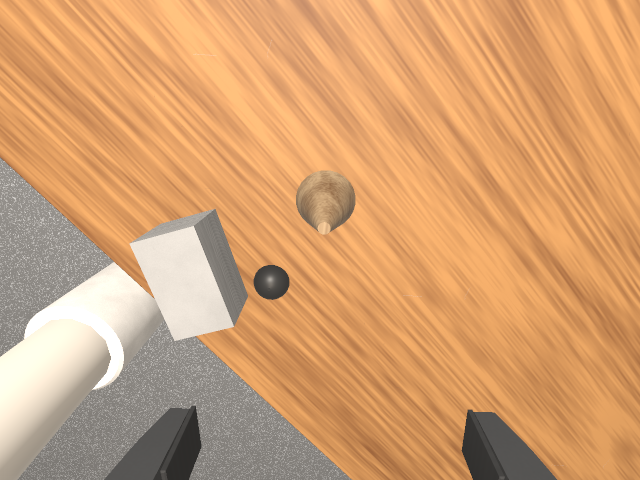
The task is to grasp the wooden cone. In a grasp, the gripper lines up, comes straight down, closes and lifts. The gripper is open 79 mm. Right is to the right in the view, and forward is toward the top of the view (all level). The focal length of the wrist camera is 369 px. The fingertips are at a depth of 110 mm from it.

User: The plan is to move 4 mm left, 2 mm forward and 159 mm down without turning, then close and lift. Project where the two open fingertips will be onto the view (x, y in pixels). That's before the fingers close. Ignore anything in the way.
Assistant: (268, 244) and (380, 244)

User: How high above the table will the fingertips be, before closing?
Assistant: 51 mm

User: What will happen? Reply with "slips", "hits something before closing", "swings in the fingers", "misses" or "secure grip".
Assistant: misses
